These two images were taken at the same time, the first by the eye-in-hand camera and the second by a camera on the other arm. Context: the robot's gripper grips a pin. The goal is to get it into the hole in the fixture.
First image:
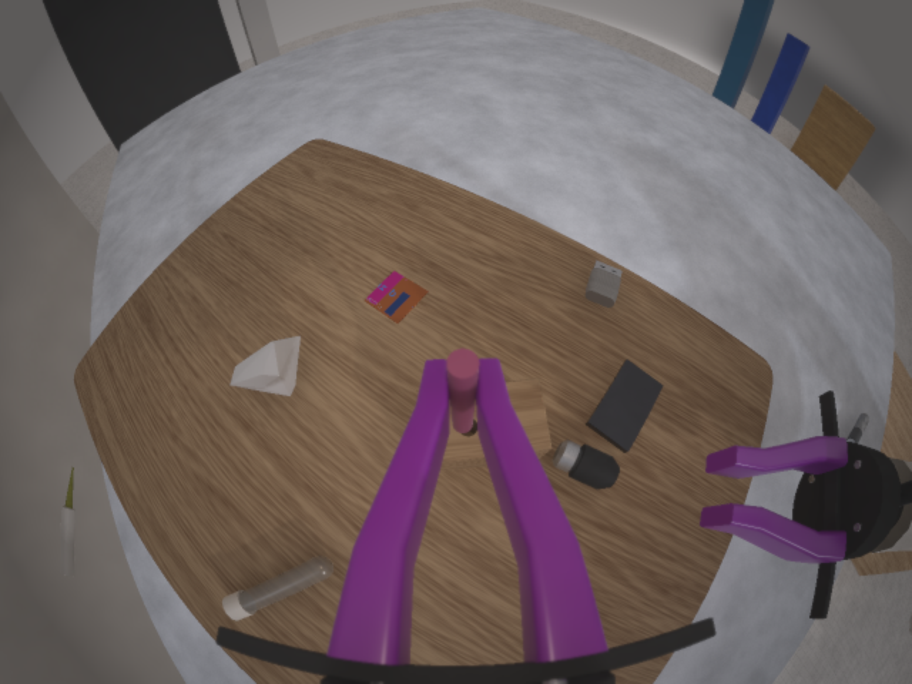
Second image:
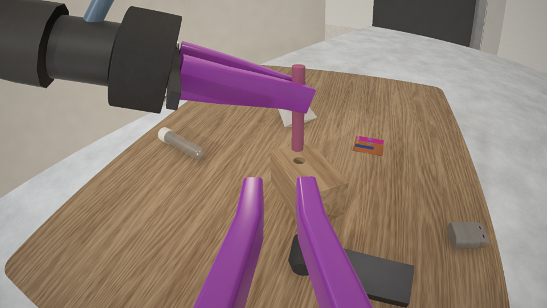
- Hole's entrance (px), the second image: x=299, y=160
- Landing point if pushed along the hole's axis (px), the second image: x=297, y=158
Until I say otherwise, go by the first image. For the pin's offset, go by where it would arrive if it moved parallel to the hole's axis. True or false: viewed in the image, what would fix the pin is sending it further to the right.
True
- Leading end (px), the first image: x=462, y=423
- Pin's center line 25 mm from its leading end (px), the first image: x=462, y=408
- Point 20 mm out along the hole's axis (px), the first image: x=468, y=416
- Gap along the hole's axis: 11 mm
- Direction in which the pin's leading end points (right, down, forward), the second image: [0.03, 0.83, 0.56]
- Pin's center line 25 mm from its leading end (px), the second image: x=297, y=122
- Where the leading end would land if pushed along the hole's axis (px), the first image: x=462, y=428
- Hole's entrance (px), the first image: x=468, y=426
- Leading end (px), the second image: x=297, y=148
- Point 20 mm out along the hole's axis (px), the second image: x=299, y=141
